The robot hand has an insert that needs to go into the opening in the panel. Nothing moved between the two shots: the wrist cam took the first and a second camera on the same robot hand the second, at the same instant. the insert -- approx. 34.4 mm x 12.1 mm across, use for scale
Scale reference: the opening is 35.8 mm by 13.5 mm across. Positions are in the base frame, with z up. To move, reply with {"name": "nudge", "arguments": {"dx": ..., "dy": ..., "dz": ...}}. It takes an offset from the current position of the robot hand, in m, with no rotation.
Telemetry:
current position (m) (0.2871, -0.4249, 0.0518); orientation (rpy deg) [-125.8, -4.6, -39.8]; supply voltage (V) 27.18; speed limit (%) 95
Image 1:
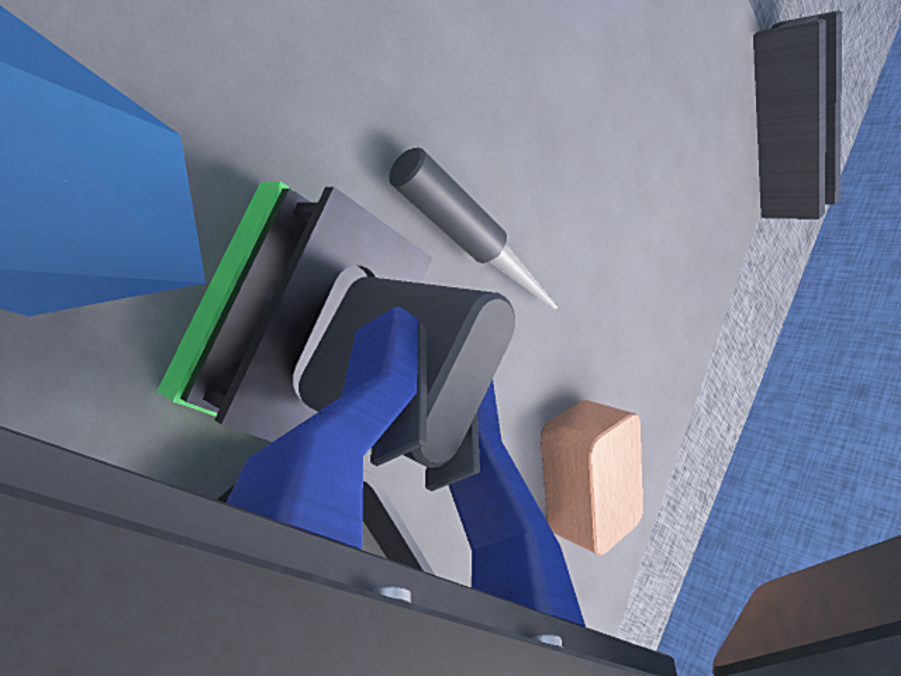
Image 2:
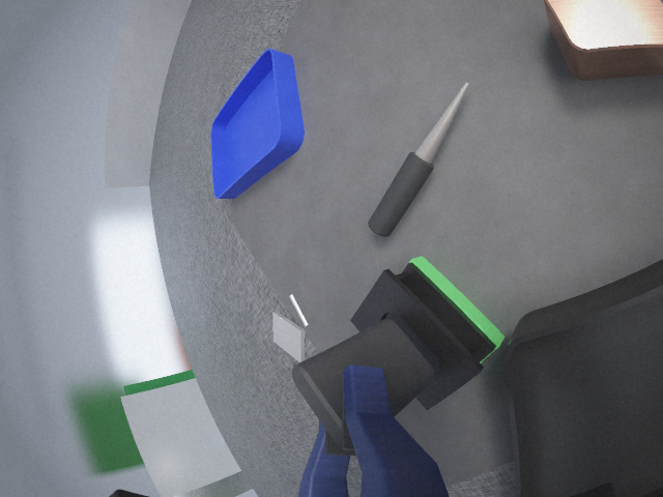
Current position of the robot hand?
(0.2871, -0.4249, 0.0518)
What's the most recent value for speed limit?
95%
